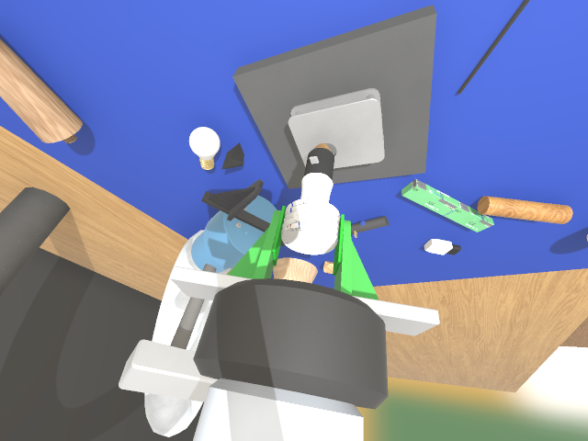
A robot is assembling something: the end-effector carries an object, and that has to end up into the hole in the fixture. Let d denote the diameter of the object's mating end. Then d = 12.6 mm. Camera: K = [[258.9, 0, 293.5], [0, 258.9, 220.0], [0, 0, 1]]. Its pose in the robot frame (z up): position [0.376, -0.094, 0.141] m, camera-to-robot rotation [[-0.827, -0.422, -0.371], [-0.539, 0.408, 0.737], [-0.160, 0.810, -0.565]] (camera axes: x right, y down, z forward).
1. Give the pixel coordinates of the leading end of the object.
(322, 148)
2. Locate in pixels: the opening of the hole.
(326, 151)
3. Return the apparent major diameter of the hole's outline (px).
20 px
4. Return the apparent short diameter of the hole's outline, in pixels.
16 px
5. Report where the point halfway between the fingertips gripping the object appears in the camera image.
(311, 218)
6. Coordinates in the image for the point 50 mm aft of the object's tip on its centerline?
(314, 203)
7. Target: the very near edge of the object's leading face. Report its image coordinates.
(323, 143)
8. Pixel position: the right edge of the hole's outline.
(336, 152)
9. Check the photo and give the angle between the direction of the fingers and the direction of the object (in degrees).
0°
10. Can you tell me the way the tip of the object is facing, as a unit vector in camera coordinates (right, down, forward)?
[0.16, -0.81, 0.56]
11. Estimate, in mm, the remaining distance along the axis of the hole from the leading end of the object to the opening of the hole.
0.6 mm
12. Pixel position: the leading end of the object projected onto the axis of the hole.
(326, 151)
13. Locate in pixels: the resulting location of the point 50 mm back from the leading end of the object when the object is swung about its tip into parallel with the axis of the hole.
(314, 203)
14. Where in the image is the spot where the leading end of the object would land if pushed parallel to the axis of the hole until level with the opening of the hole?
(322, 147)
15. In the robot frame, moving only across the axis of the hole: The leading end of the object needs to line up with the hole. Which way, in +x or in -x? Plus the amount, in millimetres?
-x, 4.2 mm
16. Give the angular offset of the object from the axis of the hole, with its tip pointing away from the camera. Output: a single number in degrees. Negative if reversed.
0
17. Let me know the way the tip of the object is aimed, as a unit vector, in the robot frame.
[0.00, 0.00, -1.00]
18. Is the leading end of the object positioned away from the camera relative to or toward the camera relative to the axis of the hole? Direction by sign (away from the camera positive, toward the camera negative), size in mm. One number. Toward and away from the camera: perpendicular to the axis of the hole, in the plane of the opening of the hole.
-2.8
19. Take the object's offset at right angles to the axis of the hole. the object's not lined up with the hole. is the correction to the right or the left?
to the right
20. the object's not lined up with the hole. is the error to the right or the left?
to the left
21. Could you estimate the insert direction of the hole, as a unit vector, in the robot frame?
[0.00, 0.00, -1.00]
